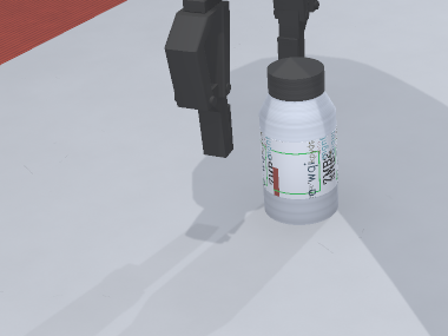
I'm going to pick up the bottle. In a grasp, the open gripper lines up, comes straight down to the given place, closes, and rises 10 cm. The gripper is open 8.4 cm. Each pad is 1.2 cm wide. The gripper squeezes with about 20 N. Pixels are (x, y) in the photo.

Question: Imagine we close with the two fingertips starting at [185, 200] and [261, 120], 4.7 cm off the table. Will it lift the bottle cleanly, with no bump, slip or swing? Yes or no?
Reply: No
